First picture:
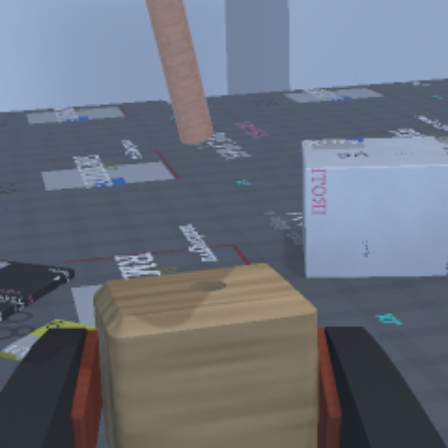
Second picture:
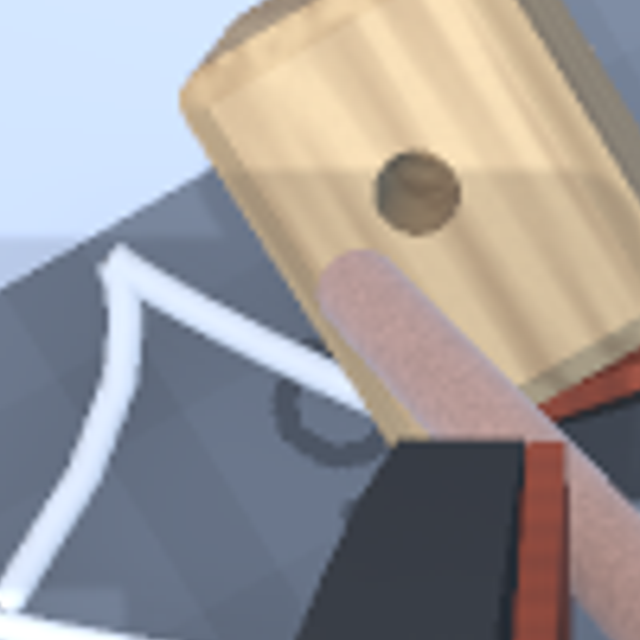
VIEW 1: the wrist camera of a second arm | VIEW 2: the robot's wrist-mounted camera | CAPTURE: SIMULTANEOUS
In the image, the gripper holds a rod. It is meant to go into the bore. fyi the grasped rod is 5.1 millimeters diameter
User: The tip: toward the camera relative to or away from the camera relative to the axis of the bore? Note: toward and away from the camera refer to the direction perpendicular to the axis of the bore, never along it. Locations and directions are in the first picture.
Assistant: away
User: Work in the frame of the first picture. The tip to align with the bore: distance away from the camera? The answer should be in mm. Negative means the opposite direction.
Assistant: -2.0
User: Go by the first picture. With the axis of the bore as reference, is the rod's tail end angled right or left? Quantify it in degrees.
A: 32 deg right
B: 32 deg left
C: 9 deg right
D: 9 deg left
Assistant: D
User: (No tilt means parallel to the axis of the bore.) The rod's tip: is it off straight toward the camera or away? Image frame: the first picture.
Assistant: Away, by 18°.
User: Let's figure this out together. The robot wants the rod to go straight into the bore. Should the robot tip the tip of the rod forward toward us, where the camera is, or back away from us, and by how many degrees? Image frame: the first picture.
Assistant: Forward toward us, 18 degrees.
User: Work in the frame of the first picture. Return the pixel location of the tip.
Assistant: (197, 135)
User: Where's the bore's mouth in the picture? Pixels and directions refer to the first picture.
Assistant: (207, 286)
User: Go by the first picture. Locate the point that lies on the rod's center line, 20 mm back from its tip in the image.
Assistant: (166, 9)
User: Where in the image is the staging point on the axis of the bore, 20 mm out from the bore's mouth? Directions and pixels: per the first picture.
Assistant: (200, 158)
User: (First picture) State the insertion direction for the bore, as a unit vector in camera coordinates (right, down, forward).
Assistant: [0.05, 0.96, 0.28]
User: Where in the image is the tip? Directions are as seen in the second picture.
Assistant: (359, 290)
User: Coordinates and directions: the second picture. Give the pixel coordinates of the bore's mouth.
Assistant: (417, 193)
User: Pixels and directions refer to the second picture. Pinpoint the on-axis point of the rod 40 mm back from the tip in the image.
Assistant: (571, 517)
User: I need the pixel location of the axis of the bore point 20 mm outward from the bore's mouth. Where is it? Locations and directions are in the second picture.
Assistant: (392, 261)
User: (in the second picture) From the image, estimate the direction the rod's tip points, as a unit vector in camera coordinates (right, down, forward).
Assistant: [-0.33, -0.26, 0.91]
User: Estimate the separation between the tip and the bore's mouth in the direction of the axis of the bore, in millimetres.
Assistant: 23.0 mm
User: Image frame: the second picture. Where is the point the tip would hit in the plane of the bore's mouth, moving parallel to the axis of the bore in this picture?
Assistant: (390, 208)
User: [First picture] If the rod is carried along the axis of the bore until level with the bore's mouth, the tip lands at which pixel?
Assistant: (204, 282)
